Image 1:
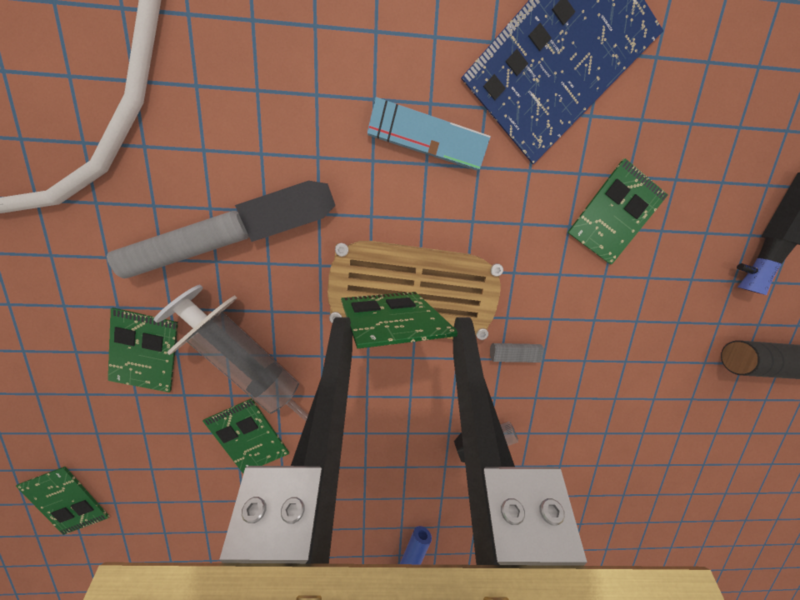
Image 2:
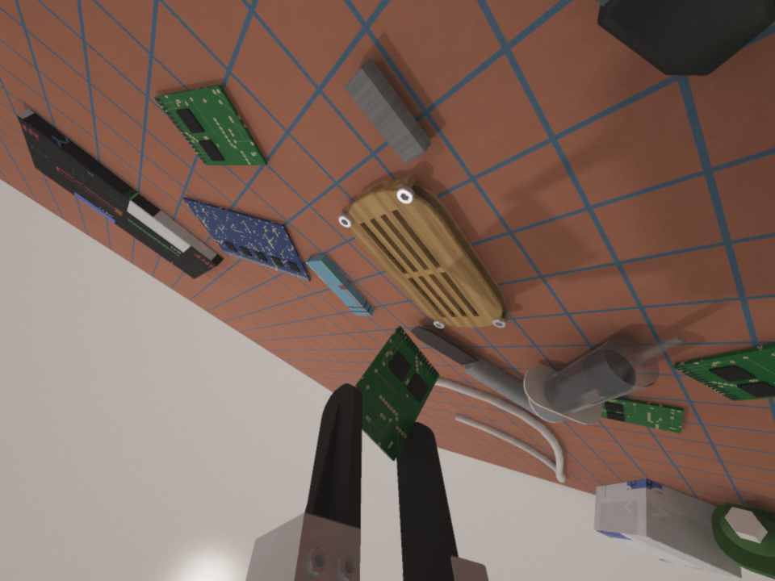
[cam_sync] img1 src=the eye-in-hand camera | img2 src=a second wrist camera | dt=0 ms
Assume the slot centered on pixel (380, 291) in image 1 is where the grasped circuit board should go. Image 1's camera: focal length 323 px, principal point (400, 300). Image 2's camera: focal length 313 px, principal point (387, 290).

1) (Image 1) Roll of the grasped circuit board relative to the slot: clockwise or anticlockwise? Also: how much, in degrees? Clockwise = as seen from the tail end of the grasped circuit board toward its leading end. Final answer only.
anticlockwise, 8°

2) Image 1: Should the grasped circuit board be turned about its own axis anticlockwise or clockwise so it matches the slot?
clockwise

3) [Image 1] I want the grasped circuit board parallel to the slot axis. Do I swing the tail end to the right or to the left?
left

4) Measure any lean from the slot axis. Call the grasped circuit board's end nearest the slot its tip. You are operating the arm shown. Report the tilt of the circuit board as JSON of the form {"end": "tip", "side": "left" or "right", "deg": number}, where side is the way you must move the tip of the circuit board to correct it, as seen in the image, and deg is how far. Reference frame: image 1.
{"end": "tip", "side": "right", "deg": 12}

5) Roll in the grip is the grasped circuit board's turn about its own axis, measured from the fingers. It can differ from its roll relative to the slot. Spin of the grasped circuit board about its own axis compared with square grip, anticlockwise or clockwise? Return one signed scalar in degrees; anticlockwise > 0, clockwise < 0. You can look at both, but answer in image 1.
0

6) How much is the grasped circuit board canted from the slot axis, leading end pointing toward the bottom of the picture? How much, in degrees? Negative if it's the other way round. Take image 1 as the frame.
-2

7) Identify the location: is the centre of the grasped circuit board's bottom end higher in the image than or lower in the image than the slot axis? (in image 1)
higher

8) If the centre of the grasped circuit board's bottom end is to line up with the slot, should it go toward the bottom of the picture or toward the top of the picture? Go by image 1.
down
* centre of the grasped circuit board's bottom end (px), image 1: (379, 296)
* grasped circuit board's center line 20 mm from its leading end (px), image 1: (390, 312)
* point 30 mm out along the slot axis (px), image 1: (380, 309)
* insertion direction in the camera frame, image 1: [-0.06, -0.29, 0.96]
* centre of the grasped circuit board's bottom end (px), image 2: (419, 350)
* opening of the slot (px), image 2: (449, 296)
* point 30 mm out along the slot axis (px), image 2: (429, 348)
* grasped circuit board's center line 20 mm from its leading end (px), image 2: (399, 384)
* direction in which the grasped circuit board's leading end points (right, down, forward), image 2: [0.51, -0.62, 0.60]
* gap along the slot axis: 0.0308 m
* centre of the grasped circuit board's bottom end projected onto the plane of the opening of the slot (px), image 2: (440, 299)
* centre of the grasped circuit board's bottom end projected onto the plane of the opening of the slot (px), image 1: (379, 280)
